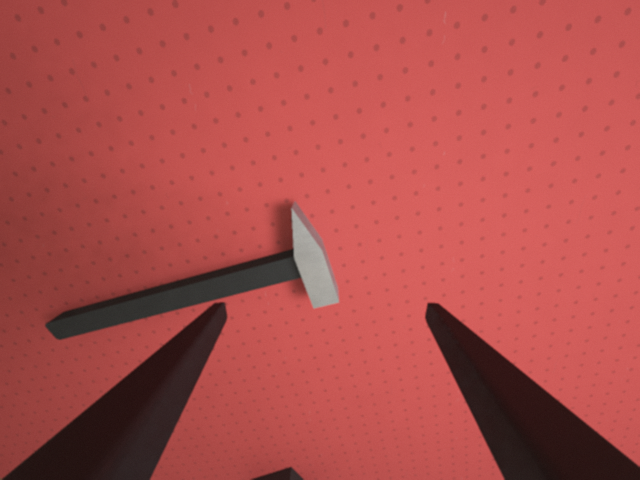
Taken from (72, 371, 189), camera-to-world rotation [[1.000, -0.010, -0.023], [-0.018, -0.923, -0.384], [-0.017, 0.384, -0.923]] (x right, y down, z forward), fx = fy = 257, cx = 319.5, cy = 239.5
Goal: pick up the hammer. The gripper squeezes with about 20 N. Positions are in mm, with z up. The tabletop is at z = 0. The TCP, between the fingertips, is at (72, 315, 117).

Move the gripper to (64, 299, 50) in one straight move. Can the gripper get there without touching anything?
Yes

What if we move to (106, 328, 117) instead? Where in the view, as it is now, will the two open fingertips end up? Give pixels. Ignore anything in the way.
(327, 277) and (542, 276)

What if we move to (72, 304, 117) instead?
(231, 336) and (421, 337)

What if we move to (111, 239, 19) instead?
(333, 309) and (418, 309)

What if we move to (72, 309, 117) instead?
(229, 325) and (423, 326)
